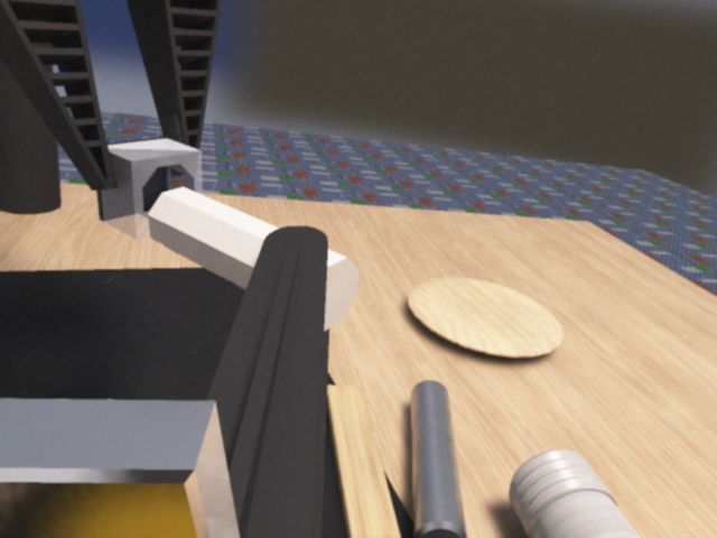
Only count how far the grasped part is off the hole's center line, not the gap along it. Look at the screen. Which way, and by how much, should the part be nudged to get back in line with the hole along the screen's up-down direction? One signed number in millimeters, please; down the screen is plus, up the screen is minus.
-6.6 mm

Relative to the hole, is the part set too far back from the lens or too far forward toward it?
Too far forward toward the lens, 6.1 mm.
